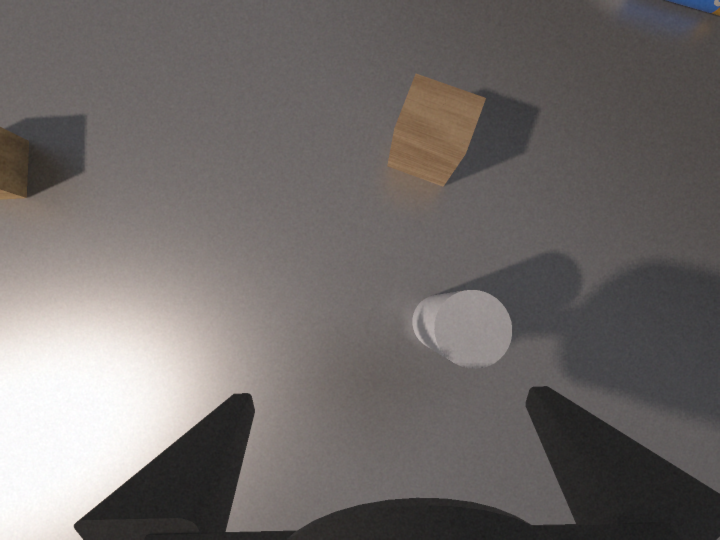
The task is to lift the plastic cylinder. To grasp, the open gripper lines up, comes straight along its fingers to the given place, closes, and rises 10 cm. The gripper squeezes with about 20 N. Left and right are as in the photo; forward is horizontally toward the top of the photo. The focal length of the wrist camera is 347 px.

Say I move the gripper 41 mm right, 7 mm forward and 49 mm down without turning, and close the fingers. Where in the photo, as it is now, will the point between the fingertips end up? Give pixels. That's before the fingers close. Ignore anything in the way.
(461, 360)

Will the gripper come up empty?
Yes.

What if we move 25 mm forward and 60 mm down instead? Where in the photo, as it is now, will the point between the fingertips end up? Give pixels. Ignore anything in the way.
(380, 323)

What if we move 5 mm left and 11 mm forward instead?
(377, 367)

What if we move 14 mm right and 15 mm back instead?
(428, 442)

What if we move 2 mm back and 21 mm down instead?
(386, 390)
